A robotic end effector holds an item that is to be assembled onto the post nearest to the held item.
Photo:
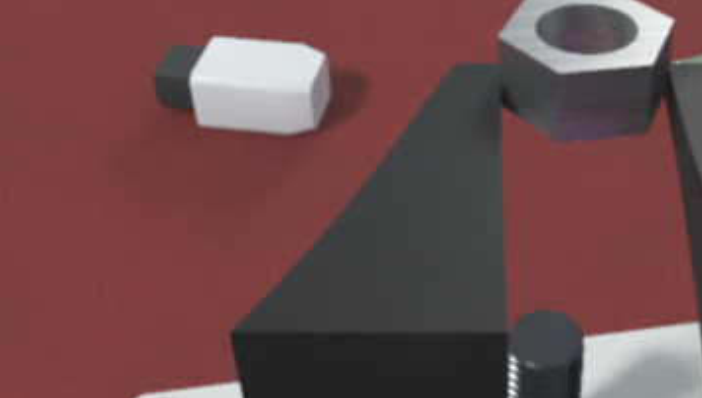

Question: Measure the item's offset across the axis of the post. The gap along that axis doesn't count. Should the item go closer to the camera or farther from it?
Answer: Closer

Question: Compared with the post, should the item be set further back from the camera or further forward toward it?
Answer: Further forward

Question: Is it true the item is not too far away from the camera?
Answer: No

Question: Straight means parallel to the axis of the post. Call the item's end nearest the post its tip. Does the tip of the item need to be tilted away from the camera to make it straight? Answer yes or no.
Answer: yes

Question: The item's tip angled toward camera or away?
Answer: toward

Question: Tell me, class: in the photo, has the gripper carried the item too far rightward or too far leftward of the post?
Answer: It has carried it too far rightward.

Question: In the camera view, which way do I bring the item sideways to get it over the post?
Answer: To the left
